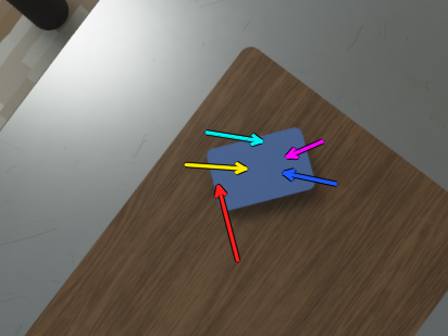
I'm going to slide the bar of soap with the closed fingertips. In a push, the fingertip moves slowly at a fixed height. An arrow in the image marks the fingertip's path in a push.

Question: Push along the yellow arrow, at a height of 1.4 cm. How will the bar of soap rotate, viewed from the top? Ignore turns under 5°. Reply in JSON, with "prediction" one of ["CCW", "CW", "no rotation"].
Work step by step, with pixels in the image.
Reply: The push goes from (186, 164) to (245, 168).
In the image, it goes mostly right.
The center of mass is at (259, 169).
The push's line passes through the center of mass.
Pushing right, through the center of mass, slides it with almost no turn.
Answer: {"prediction": "no rotation"}
